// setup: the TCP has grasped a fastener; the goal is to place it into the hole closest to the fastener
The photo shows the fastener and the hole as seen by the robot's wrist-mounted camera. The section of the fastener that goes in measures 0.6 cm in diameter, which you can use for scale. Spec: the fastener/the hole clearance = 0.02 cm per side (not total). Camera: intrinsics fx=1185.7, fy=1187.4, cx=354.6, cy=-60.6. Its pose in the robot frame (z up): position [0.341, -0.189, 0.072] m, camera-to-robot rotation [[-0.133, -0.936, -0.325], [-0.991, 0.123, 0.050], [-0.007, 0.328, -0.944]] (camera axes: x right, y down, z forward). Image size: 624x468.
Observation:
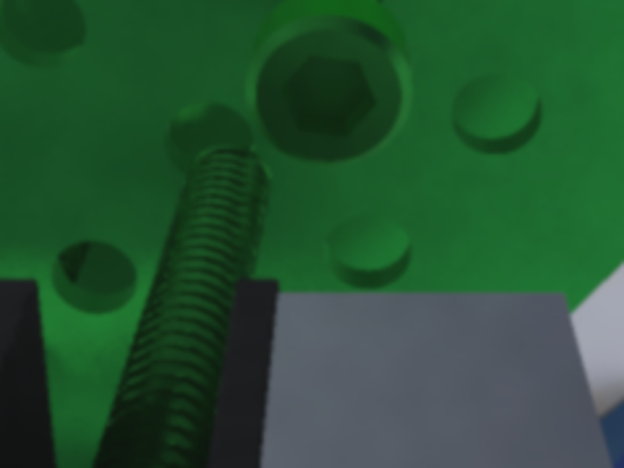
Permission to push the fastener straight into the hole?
Not yet. Move the fastener 2.0 mm to the left and 1.7 mm nearer to the camera. Then slide it straight in.

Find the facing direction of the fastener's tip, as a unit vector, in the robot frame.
[0.00, -0.03, -1.00]

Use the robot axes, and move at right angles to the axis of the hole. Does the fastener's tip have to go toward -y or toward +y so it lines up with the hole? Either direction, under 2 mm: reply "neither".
neither

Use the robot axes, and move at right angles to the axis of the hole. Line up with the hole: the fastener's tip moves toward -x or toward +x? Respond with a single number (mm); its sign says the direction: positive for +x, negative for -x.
2.3
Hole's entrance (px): x=209, y=142
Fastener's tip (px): x=230, y=178
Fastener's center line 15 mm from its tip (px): x=195, y=313
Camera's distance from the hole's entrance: 8.5 cm
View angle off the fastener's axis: 32°
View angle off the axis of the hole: 30°
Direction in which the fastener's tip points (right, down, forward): [0.04, -0.33, 0.94]
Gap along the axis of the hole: 1.2 mm
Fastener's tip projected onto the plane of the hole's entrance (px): x=232, y=169
